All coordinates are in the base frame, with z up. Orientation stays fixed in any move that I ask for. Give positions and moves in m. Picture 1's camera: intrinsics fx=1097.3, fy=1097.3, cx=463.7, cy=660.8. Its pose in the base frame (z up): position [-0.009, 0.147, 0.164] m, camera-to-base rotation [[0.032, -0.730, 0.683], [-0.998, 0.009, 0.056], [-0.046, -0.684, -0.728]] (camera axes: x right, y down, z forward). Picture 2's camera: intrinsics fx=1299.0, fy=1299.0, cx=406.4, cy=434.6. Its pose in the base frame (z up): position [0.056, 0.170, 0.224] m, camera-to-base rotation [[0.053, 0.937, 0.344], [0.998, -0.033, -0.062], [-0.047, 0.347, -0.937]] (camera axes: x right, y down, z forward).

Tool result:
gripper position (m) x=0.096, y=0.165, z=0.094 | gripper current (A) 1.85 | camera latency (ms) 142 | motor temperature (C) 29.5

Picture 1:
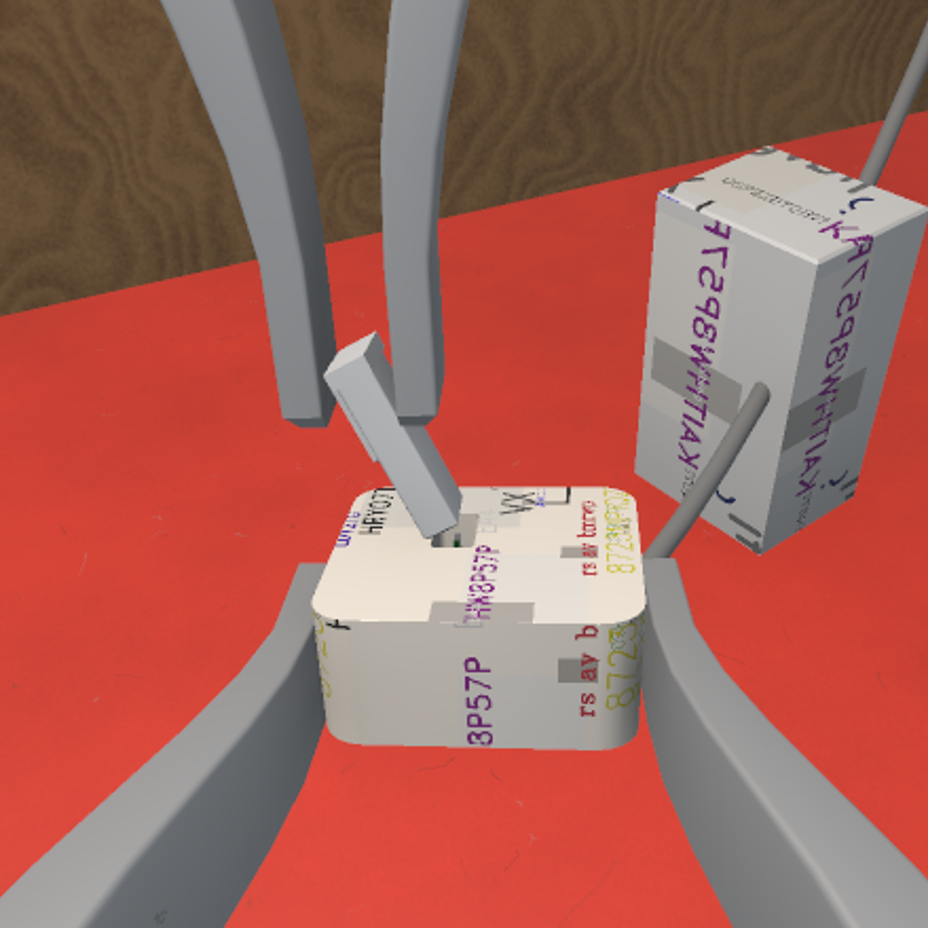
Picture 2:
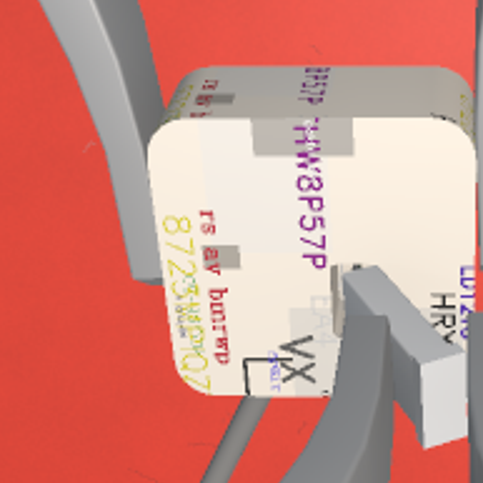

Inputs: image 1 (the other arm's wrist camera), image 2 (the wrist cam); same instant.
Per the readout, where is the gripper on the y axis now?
0.165 m
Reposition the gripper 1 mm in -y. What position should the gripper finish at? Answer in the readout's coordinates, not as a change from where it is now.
x=0.096, y=0.164, z=0.094
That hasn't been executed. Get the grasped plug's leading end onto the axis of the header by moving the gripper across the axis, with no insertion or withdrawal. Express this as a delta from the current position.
x=0.001, y=-0.001, z=0.000
